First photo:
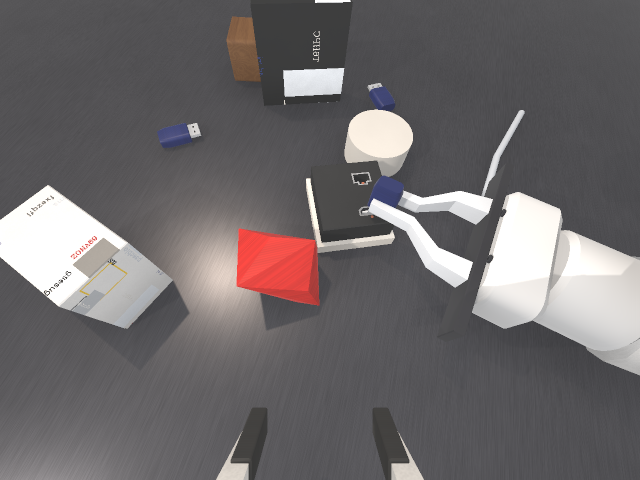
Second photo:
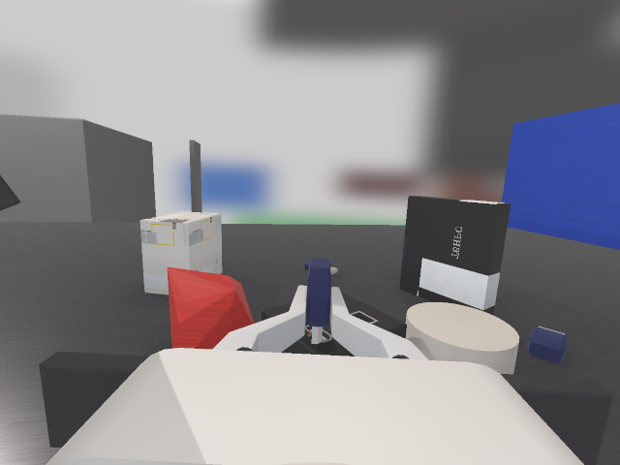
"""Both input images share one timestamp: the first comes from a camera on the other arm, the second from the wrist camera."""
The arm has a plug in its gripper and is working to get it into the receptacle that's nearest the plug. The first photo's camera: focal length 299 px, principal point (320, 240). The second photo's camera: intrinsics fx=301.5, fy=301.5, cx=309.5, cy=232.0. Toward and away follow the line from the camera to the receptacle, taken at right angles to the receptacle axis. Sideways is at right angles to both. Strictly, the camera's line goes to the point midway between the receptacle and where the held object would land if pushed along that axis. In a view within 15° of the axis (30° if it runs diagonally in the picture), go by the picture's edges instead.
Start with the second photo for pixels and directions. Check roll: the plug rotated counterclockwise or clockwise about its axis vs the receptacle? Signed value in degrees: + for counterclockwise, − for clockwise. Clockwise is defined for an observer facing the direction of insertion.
-37
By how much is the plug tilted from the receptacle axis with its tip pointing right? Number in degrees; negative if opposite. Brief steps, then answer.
Tip at (316, 336)
30 mm back along its center line: (319, 272)
If it were straight, that would be at (319, 272)
The difference has a component of 0.0 px left
At about 2.29 px/mm, that's 0.0 / 2.29 = 0.0 mm
Its rear end leans asin(0.0 / 30) = 0° that way
=> 0
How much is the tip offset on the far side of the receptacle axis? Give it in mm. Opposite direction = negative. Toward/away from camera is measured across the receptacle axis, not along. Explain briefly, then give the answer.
The second photo: tip at (316, 336), receptacle at (318, 332)
The first photo: tip at (378, 213), receptacle at (370, 210)
Let g be the gap along the axis, d the offset away from the second photo's camera, and s the offset to the right in the second photo
s ≈ -0.8 mm
In the second photo it looks -1.6 mm out along the axis: 0.88 g + 0.48 d = -1.6
In the first photo it looks 5.9 mm across the axis (right is positive): -0.99 d + 0.13 s = 5.9
Solving: g = 1.5 mm, d = -6.1 mm
=> -6.1
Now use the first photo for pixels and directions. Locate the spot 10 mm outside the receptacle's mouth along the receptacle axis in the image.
(373, 202)
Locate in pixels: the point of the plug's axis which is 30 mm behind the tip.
(389, 188)
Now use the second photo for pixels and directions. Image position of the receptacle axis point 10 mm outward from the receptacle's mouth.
(319, 312)
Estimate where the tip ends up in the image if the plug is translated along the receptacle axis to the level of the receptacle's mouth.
(316, 339)
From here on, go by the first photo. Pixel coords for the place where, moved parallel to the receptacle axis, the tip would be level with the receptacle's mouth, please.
(377, 215)
